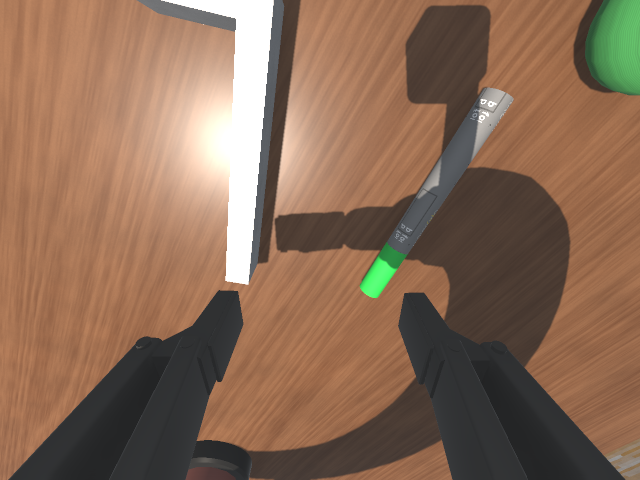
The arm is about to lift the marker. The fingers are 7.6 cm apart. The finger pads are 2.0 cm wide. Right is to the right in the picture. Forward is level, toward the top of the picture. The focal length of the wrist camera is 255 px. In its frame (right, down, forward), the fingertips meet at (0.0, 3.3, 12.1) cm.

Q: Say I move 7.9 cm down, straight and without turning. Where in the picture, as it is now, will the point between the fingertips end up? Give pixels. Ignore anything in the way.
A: (321, 237)

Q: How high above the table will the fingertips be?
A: -1.0 cm

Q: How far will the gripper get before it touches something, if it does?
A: About 4.3 cm
